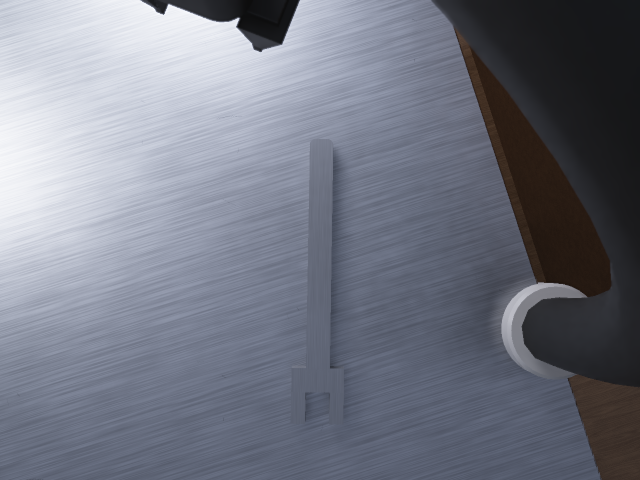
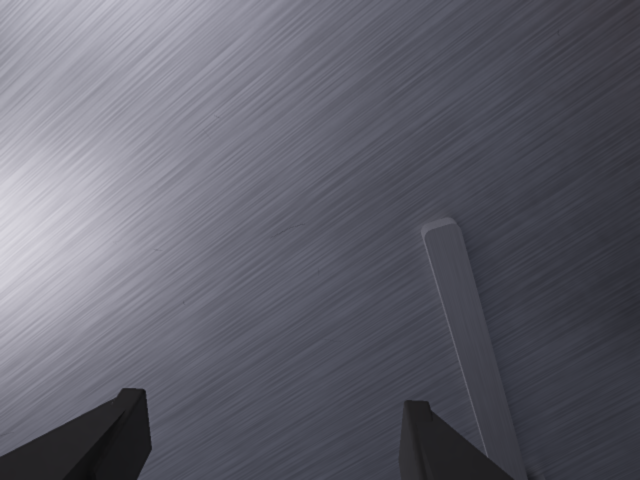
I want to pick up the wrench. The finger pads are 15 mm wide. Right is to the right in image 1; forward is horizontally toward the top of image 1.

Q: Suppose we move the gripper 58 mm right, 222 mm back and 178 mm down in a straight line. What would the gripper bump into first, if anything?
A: Nothing
